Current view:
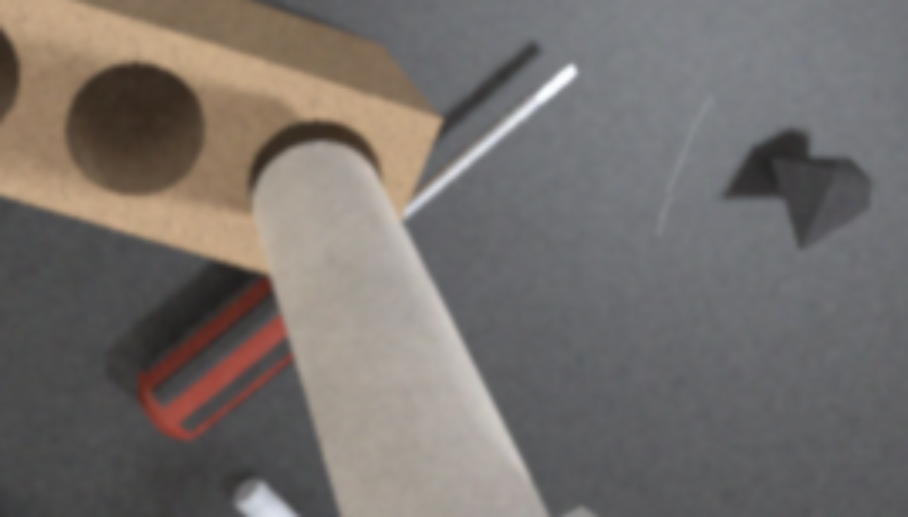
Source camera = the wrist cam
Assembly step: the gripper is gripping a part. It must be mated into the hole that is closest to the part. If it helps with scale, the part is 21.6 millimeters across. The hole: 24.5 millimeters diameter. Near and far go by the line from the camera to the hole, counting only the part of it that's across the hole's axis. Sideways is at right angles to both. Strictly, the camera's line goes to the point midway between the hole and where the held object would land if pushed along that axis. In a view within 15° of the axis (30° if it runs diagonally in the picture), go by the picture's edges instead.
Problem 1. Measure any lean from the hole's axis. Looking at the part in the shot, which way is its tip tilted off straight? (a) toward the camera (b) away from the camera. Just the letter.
a

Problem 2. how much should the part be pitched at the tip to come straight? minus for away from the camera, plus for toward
-5°

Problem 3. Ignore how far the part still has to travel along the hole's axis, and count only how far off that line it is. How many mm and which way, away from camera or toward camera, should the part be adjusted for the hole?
3.1 mm away from the camera.

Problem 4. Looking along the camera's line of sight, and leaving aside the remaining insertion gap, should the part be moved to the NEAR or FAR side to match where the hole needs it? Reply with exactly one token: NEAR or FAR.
FAR
